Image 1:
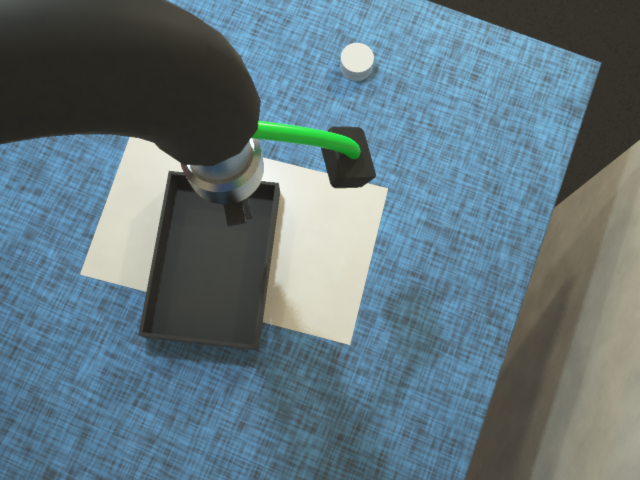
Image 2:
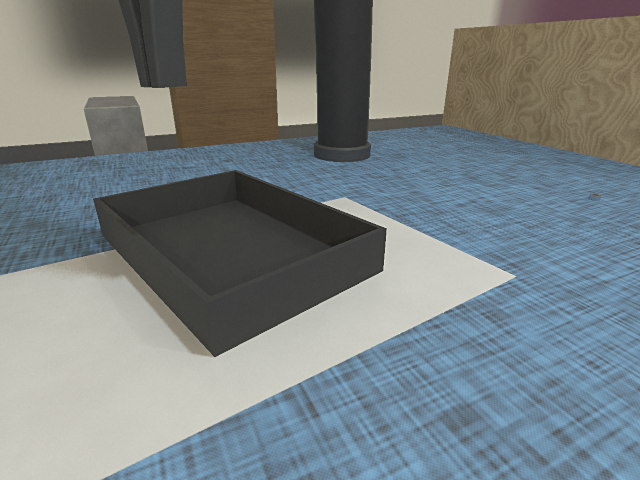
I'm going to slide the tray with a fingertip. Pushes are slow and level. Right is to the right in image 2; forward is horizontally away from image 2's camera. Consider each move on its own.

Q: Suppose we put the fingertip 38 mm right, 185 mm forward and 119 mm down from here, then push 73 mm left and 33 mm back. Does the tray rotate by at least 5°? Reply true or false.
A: true

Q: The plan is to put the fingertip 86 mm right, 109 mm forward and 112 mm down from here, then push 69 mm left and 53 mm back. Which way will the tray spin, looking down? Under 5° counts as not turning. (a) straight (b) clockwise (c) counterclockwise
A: a

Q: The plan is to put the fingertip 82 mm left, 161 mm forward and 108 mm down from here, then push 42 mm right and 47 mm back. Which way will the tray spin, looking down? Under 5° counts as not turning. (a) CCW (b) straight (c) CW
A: b

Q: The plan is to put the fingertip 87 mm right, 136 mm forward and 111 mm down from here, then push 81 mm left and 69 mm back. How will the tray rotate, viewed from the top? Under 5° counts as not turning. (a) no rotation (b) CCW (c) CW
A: b

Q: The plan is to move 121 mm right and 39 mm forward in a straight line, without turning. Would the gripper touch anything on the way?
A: No

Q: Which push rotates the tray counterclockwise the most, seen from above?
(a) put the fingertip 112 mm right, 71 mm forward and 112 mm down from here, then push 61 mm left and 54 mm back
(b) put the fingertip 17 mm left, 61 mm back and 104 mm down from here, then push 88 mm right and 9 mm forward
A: (b)

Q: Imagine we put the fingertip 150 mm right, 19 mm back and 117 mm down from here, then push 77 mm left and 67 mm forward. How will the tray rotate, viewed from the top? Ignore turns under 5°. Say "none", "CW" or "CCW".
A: CCW

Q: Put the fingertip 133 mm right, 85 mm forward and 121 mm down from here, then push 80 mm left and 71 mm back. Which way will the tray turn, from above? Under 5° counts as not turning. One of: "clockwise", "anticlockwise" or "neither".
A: clockwise

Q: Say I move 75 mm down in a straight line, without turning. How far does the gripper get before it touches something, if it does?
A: All the way

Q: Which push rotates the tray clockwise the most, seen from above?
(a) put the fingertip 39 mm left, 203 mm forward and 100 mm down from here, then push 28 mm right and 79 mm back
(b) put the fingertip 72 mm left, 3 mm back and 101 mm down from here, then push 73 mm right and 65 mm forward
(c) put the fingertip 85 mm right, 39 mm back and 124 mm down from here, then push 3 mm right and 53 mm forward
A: (b)

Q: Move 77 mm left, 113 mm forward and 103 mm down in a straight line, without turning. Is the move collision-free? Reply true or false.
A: false

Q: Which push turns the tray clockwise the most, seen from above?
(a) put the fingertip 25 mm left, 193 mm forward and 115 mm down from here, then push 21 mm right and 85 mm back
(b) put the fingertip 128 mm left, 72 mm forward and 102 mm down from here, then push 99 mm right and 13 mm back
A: (b)
